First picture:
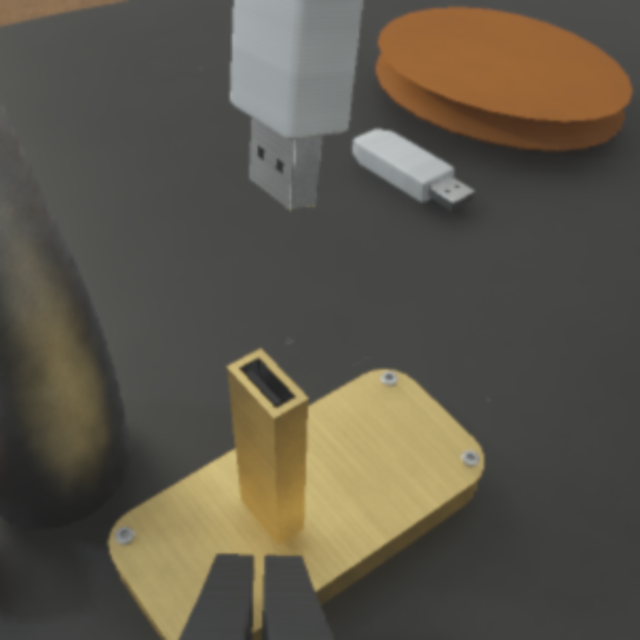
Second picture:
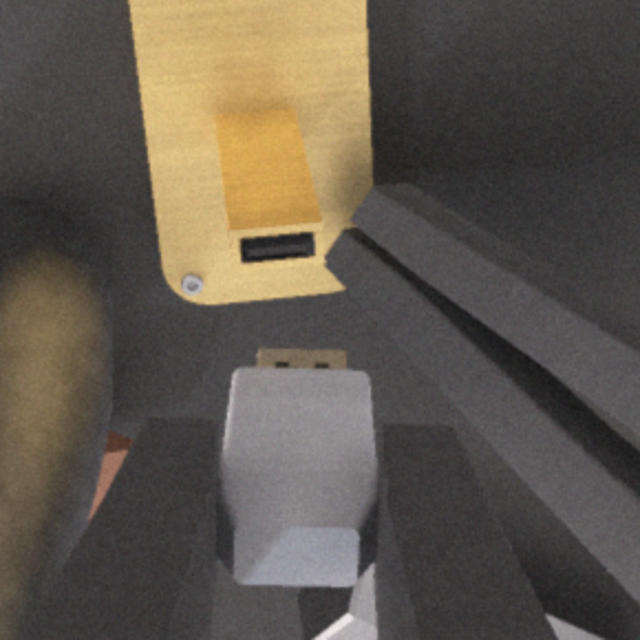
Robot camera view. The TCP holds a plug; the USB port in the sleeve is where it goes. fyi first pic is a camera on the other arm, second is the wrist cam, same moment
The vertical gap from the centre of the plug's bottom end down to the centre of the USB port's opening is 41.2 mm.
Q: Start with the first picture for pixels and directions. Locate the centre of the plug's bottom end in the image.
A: [281, 191]
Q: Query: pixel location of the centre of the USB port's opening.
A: [267, 382]
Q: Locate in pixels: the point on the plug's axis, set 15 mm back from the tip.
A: [288, 96]
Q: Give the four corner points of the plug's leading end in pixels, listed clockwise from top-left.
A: [248, 179], [274, 174], [316, 205], [289, 211]
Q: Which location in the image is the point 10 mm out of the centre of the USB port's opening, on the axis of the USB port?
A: [265, 345]
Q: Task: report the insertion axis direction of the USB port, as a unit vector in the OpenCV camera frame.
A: [0.00, 0.51, 0.86]
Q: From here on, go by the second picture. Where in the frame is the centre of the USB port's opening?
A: [277, 247]
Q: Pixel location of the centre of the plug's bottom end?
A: [301, 363]
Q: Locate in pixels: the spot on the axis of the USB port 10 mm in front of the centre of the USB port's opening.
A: [283, 277]
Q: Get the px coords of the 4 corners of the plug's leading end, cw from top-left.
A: [258, 347], [346, 349], [345, 379], [257, 377]
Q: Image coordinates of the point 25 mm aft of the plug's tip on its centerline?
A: [299, 446]
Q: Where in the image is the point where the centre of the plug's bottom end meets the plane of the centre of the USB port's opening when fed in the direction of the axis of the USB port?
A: [276, 227]
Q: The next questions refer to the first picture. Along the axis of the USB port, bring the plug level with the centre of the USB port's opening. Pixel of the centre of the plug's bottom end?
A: [283, 373]
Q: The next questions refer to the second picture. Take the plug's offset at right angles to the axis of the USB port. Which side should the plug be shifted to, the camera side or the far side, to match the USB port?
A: The far side, 3.7 mm.
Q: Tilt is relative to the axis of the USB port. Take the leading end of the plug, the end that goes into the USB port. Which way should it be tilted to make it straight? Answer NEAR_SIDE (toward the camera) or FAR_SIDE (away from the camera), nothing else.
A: NEAR_SIDE
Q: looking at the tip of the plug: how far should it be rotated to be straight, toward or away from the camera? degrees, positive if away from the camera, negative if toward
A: -10°
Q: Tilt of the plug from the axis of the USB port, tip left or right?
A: right
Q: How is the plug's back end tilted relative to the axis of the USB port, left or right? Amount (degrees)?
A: 5° left
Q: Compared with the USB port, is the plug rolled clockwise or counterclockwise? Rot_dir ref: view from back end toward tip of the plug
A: clockwise
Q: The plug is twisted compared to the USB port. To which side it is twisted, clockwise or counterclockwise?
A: Clockwise
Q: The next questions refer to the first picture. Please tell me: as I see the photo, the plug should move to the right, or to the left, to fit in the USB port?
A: To the left
